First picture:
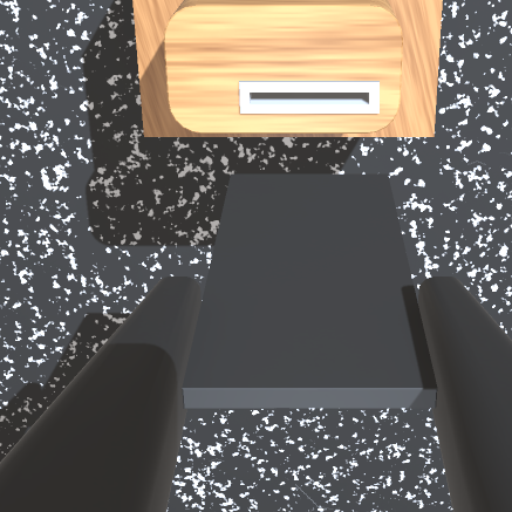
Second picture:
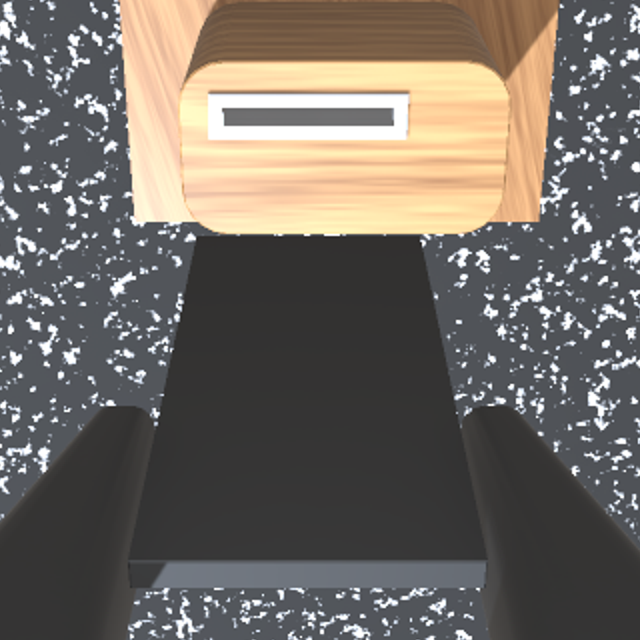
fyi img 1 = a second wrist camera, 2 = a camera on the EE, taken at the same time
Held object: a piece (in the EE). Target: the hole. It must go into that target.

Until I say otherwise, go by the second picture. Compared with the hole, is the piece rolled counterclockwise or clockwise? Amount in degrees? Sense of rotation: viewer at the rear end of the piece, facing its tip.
0 deg
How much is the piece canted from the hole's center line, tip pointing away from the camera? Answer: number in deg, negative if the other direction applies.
0
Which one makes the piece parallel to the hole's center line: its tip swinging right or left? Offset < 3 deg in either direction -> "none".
none
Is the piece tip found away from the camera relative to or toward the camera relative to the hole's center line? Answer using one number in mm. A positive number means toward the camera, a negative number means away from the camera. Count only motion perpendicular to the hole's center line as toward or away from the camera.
0.0
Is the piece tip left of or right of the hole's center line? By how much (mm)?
0.0 mm
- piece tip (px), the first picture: [309, 180]
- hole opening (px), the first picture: [309, 98]
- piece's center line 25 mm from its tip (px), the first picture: [309, 220]
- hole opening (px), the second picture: [308, 117]
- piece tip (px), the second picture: [308, 245]
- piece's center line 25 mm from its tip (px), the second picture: [308, 306]
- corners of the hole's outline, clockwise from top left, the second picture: [222, 108], [394, 108], [393, 126], [222, 126]
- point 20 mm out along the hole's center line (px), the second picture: [308, 144]
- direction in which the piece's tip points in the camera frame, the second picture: [0.00, -0.48, 0.88]
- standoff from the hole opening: 75.9 mm
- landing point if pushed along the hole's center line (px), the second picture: [308, 117]
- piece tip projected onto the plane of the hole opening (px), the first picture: [309, 98]
